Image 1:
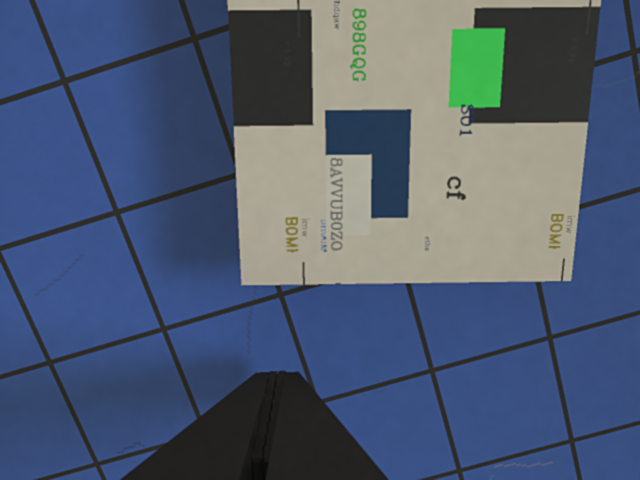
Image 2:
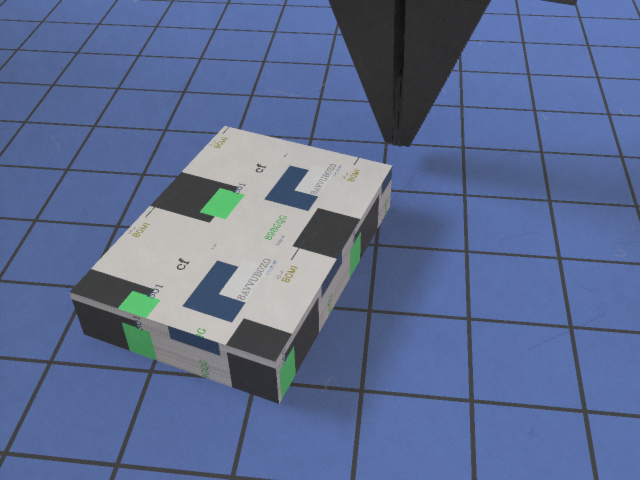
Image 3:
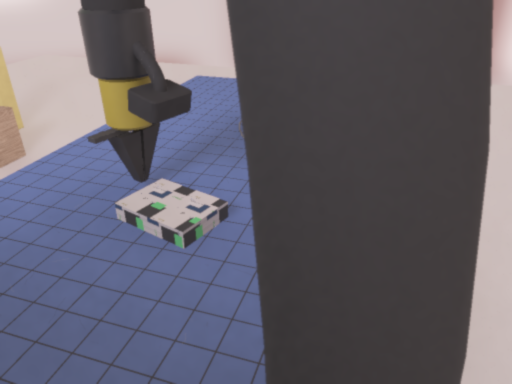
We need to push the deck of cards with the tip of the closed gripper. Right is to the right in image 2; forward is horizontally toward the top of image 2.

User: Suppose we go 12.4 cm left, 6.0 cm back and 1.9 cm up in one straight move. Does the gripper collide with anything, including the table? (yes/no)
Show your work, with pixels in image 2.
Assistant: Path of the gripper's tip: (402, 137) to (40, 197)
Height above the table: 1.1 cm to 3.0 cm
After 3.3 cm, a finger hits the deck of cards at (324, 150).
Answer: yes
